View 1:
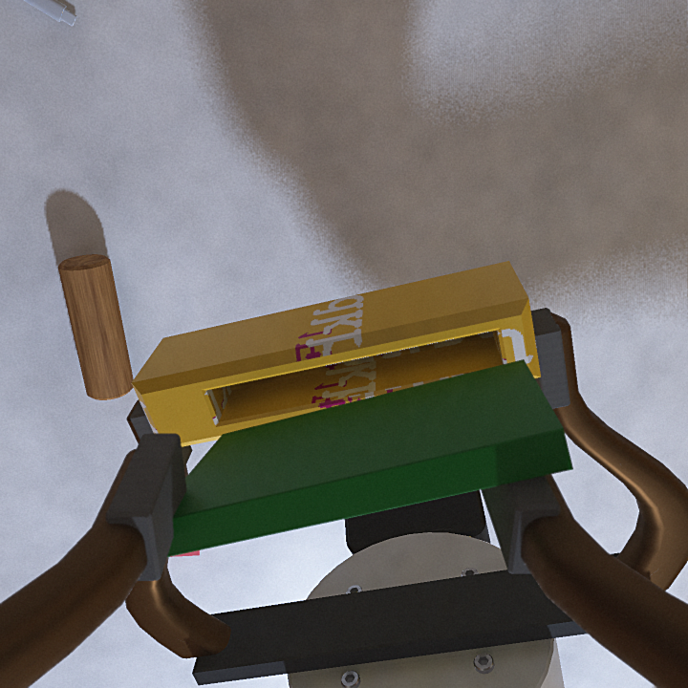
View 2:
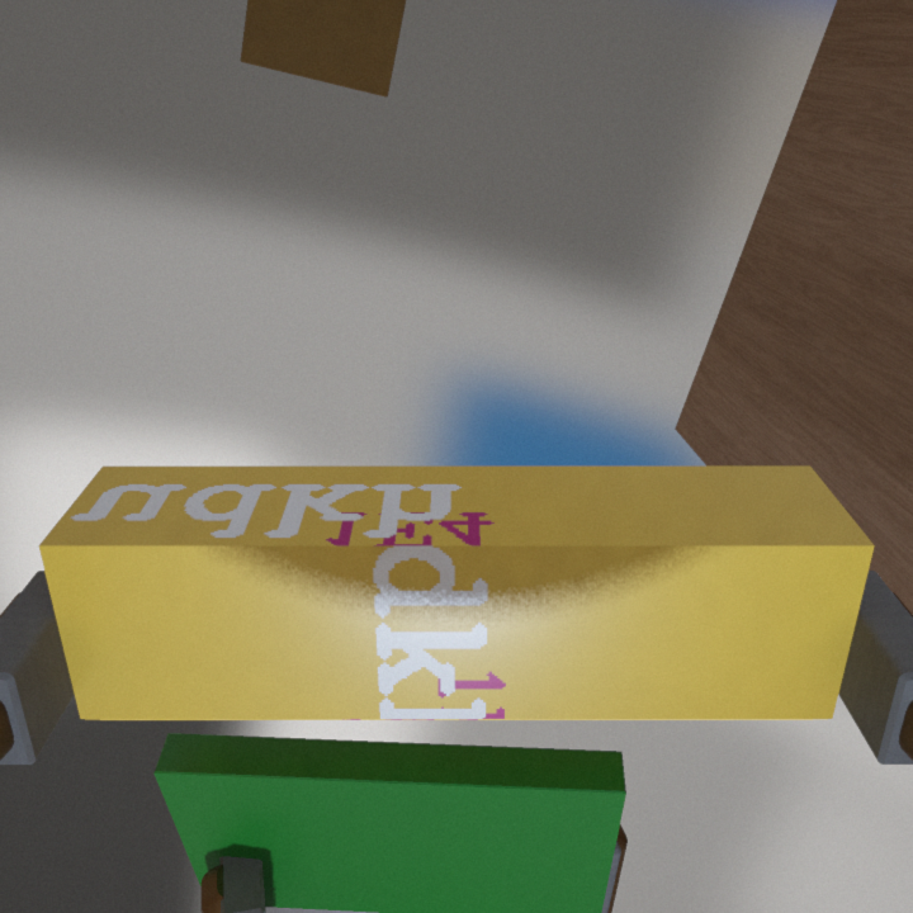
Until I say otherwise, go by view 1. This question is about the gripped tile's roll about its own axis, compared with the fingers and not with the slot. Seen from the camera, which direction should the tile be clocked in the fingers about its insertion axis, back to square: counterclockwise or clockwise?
clockwise
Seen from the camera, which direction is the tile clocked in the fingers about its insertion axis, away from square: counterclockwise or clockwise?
counterclockwise
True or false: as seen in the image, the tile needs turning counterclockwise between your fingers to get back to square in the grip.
False
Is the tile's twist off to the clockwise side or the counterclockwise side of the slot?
counterclockwise
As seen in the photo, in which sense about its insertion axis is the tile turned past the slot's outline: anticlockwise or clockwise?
anticlockwise
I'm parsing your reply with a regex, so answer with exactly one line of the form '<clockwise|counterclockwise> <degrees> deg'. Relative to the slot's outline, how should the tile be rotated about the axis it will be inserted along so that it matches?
clockwise 3 deg
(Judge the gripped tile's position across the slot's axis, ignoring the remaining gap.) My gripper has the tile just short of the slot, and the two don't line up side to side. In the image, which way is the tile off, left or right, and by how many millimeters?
Right, 4.3 mm
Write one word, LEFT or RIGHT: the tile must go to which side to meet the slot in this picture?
LEFT
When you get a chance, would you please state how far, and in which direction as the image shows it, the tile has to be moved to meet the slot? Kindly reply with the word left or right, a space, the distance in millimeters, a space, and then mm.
left 4.3 mm
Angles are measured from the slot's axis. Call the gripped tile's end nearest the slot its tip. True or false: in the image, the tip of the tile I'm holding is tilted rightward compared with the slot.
True
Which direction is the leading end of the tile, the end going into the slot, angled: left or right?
right
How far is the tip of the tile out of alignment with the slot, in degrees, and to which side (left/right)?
4 degrees, right
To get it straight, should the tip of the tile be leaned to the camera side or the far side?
Lean it 12° to the camera side.
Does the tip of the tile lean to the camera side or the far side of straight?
It leans to the far side, by 12°.
